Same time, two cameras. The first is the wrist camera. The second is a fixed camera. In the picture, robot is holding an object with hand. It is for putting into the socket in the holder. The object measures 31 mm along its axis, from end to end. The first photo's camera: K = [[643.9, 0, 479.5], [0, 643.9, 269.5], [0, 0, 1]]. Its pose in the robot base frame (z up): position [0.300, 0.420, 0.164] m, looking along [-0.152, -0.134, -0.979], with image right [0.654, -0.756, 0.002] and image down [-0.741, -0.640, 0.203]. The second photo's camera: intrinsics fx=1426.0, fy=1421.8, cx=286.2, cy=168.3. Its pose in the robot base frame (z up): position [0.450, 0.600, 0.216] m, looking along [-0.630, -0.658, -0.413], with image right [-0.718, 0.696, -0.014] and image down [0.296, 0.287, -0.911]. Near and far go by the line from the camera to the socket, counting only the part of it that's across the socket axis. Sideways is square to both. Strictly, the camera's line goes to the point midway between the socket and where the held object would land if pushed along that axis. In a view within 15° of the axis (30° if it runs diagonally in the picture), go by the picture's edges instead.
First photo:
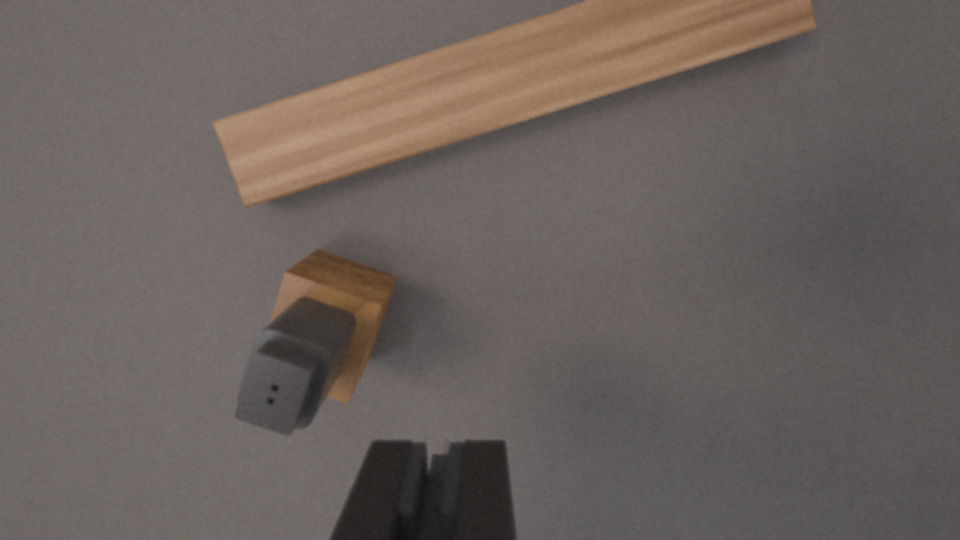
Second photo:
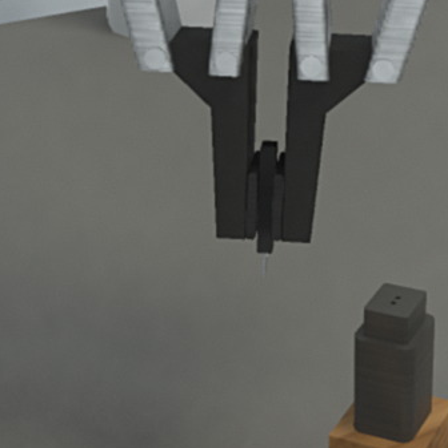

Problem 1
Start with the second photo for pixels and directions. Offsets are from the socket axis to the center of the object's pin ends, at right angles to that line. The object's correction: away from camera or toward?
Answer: Toward the camera.
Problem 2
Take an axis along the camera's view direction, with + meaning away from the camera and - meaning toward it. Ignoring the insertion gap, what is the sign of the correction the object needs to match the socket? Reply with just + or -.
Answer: -
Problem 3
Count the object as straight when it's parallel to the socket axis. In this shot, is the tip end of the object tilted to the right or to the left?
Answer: It's tilted to the left.
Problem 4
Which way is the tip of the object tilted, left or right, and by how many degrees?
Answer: Left, 3 degrees
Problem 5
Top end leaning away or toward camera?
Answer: away
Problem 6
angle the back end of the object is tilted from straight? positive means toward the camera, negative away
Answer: -9°
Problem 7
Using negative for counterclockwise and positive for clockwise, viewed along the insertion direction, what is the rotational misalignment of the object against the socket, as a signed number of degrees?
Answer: -22°
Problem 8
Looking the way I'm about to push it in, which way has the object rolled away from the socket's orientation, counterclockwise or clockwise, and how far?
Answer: Counterclockwise, 22°.
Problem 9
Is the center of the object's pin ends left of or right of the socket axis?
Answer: left
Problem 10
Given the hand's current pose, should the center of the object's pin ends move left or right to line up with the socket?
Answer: right
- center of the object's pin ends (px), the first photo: [447, 446]
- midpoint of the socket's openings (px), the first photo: [272, 395]
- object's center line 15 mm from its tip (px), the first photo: [438, 506]
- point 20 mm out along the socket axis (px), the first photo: [228, 450]
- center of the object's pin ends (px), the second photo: [264, 273]
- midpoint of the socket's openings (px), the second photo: [395, 300]
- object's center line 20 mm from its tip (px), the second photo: [267, 189]
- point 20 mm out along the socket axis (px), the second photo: [397, 218]
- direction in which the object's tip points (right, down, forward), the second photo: [-0.04, 0.96, 0.27]
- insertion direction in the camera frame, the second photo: [0.01, 0.91, 0.41]
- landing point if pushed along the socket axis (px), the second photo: [264, 275]
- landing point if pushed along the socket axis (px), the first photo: [447, 445]
